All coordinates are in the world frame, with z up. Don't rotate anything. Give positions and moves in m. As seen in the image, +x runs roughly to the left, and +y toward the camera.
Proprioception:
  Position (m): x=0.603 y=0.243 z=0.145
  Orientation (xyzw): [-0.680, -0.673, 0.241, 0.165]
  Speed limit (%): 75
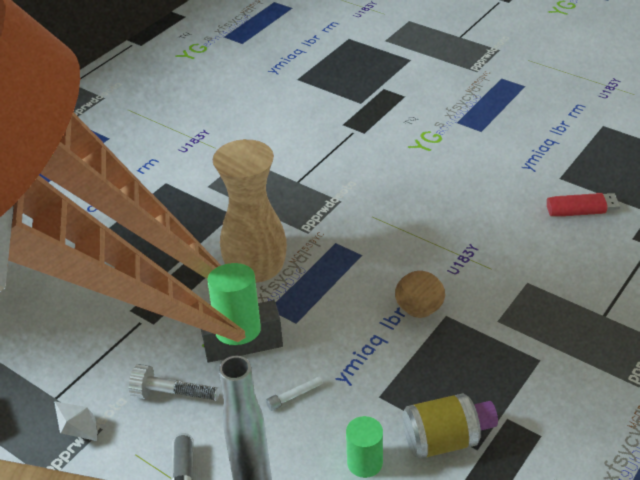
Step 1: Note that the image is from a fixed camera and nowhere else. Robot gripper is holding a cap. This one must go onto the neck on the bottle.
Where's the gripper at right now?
x=0.603 y=0.243 z=0.145
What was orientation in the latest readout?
[-0.680, -0.673, 0.241, 0.165]
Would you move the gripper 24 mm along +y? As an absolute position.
x=0.603 y=0.267 z=0.145
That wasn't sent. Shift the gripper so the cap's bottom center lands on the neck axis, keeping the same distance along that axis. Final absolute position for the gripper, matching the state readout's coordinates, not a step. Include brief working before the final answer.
Now at x=0.603 y=0.243 z=0.145
Move by x=0.004 y=0.002 z=0.000
x: 0.603 + 0.004 = 0.607
y: 0.243 + 0.002 = 0.245
z: 0.145 + 0.000 = 0.145
=> x=0.607 y=0.245 z=0.145
